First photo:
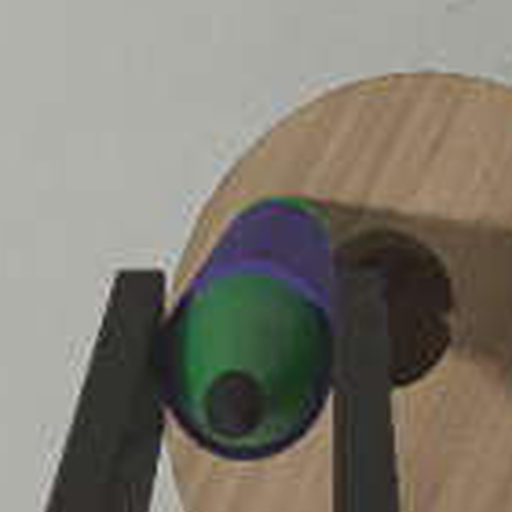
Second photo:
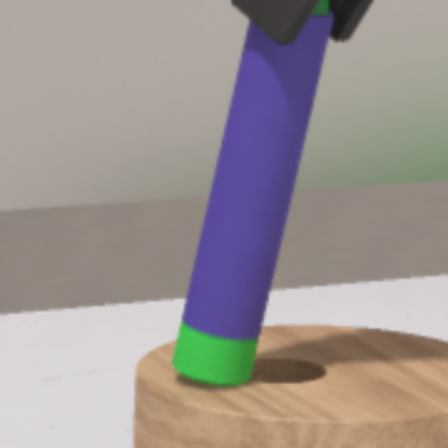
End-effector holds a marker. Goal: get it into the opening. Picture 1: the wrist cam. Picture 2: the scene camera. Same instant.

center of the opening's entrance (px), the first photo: [384, 307]
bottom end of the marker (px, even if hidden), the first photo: [277, 256]
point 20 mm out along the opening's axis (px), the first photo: [378, 302]
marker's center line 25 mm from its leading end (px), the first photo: [270, 277]
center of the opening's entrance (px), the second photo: [278, 370]
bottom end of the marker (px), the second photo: [210, 373]
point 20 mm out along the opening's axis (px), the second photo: [282, 283]
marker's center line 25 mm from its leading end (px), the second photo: [234, 266]
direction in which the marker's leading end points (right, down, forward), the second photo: [-0.24, 0.96, 0.13]
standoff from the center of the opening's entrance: 1.6 mm
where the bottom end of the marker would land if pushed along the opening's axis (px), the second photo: [209, 380]
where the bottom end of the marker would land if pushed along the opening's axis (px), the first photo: [278, 257]
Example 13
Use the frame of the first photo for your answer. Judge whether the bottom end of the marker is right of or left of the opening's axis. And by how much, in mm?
left, 16.4 mm
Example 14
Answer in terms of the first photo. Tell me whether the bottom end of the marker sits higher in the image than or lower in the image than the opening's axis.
higher
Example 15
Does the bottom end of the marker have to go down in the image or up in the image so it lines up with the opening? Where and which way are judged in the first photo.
down
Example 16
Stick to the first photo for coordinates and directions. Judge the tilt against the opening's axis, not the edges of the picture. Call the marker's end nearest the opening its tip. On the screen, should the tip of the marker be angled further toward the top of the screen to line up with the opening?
No
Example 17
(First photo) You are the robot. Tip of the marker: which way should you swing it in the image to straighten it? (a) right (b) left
a
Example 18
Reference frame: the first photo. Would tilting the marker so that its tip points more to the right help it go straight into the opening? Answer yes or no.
yes
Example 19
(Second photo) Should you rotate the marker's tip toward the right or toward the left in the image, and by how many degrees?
Toward the right, 10.3°
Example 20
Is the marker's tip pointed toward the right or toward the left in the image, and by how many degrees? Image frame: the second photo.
Toward the left, 10.3°
